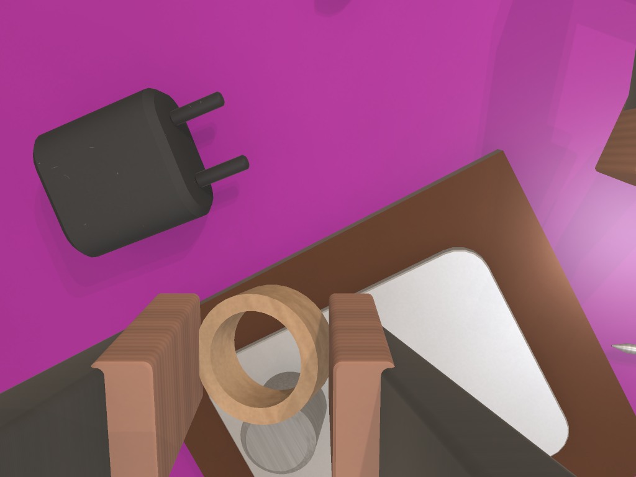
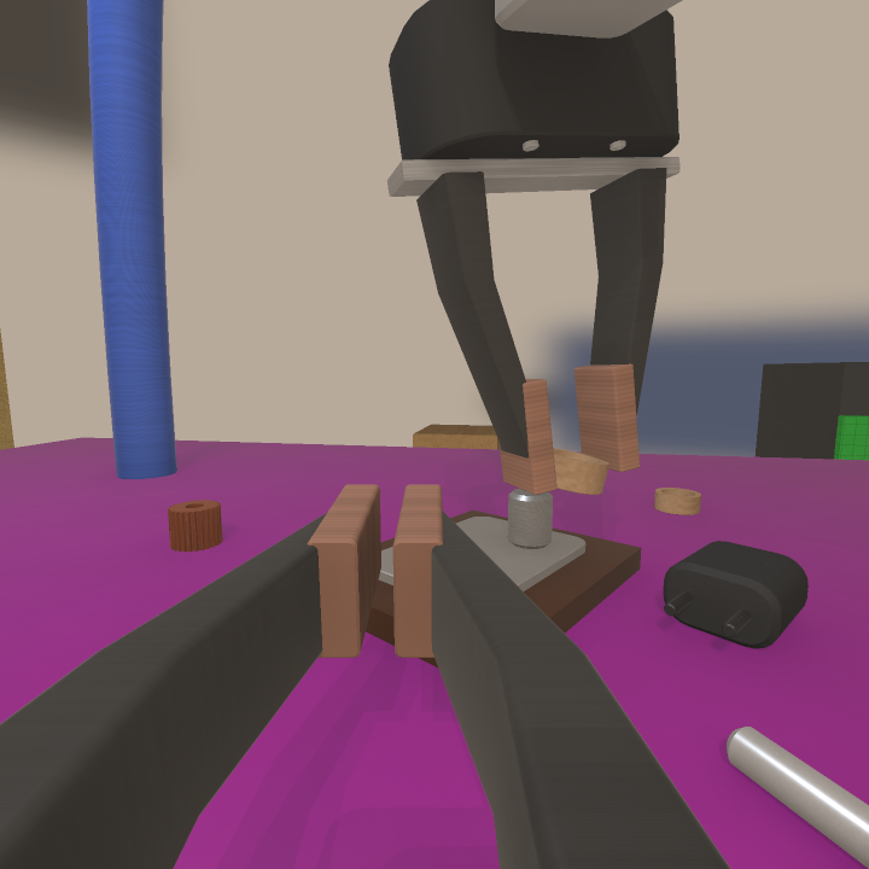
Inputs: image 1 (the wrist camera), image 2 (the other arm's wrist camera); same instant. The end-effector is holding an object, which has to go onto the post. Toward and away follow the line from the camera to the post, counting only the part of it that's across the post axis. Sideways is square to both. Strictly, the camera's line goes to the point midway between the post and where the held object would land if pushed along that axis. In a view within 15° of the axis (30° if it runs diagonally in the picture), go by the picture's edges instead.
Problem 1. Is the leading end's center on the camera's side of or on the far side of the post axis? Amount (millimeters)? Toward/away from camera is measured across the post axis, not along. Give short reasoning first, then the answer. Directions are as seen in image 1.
Image 1: leading end at (275,345), post at (276,442)
Image 2: leading end at (565,483), post at (530,491)
Let g be the gap along the axis, d the offset away from image 1's camera, and s the offset to the right in image 1
s ≈ -10.8 mm
In image 1 it looks -19.6 mm out along the axis: 0.51 g + 0.86 d + 0.05 s = -19.6
In image 2 it looks 3.8 mm out along the axis: 0.97 g + 0.23 d - 0.03 s = 3.8
Solving: g = 10.3 mm, d = -28.3 mm
So: camera's side, 28.3 mm

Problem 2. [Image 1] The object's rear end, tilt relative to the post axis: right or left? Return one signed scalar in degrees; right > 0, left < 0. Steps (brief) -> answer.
Leading end at (275,345)
10 mm back along its center line: (258,357)
If it were straight, that would be at (265,361)
The difference has a component of 8.7 px left
At about 4.58 px/mm, that's 8.7 / 4.58 = 1.9 mm
Its rear end leans asin(1.9 / 10) = 11° that way, so its leading end points right
So: -11

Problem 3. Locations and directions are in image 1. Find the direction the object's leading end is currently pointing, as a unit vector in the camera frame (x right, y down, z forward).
[0.32, -0.10, 0.94]

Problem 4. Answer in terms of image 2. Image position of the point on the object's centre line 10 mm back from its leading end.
(571,460)

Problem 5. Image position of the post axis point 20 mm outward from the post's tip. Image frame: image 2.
(531,449)

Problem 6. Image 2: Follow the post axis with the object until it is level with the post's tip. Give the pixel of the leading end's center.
(564,509)

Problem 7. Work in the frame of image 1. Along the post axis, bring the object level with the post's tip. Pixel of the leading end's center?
(284,331)
